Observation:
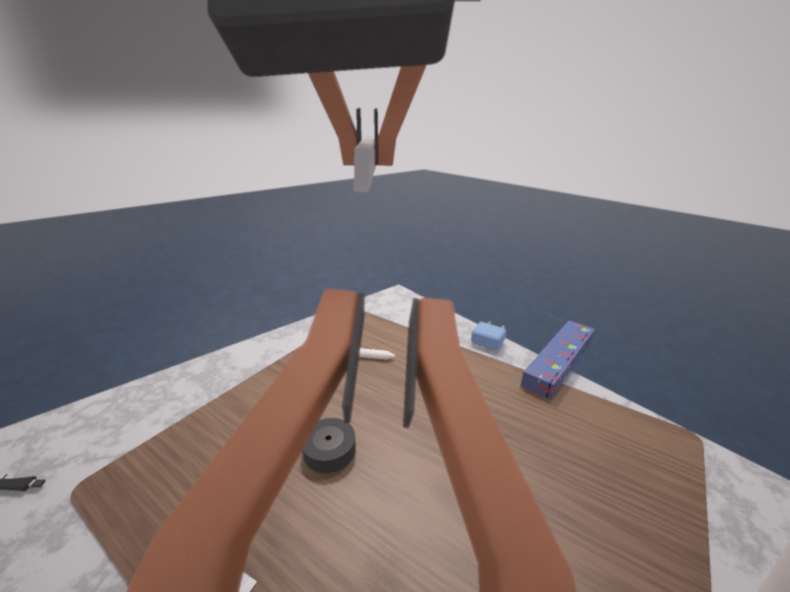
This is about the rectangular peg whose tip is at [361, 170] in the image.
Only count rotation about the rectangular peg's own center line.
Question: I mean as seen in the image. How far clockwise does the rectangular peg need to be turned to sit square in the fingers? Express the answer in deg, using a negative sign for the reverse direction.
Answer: -4
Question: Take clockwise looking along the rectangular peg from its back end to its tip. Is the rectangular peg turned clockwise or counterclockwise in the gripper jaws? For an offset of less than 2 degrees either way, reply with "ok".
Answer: Counterclockwise
